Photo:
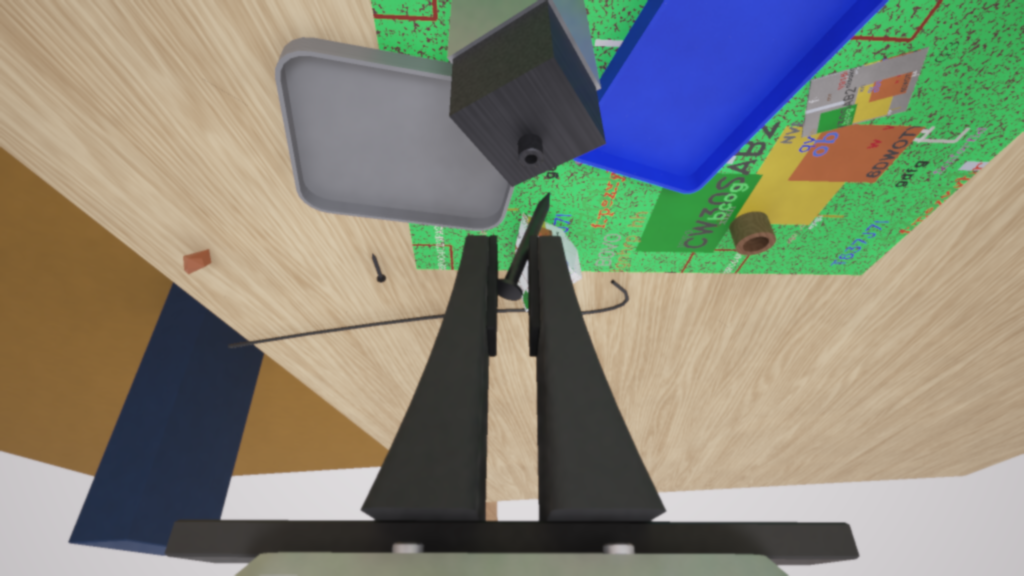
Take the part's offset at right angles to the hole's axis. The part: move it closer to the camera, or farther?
Farther
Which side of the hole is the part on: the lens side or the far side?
the lens side
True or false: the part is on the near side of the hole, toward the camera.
True
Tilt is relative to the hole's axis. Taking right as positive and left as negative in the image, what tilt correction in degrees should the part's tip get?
-21°
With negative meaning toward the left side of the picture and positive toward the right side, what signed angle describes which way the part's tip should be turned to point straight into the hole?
-21°
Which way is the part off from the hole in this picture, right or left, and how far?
Right, 5 mm
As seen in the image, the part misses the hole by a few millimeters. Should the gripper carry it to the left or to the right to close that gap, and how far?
To the left, 5 mm
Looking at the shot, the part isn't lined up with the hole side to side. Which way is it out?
Right
